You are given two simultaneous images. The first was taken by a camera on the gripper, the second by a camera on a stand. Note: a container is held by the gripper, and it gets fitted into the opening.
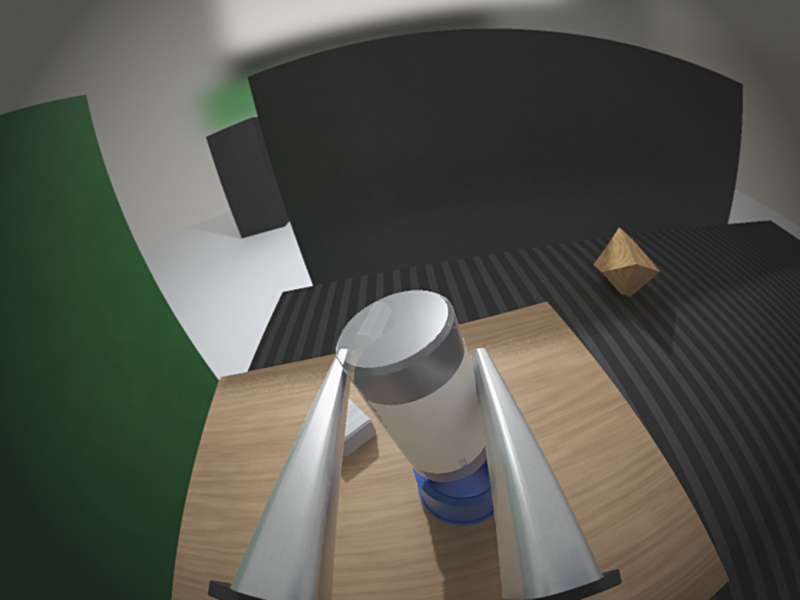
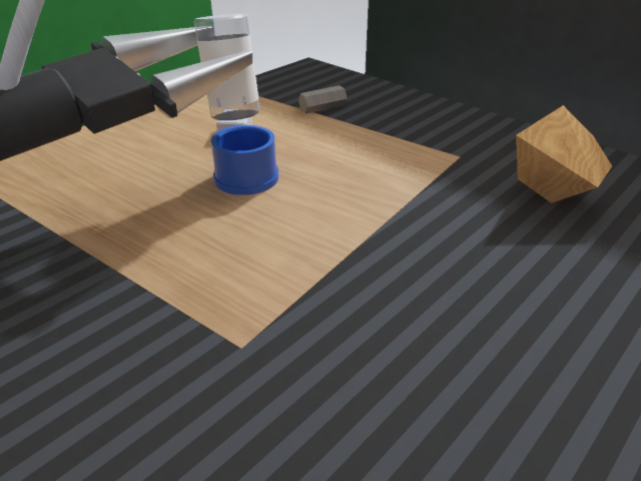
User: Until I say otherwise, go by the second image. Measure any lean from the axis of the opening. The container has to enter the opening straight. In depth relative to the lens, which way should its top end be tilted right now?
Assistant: Toward the lens
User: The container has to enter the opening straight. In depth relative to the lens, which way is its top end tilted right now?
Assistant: Away from the lens
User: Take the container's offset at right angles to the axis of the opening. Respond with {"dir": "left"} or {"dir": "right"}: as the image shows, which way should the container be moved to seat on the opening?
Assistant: {"dir": "right"}
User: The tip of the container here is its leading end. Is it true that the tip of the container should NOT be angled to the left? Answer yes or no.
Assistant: no
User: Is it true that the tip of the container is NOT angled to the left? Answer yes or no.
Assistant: yes
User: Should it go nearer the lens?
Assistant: Yes
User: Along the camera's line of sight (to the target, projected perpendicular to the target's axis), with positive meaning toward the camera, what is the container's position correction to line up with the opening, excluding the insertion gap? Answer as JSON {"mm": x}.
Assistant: {"mm": 5}
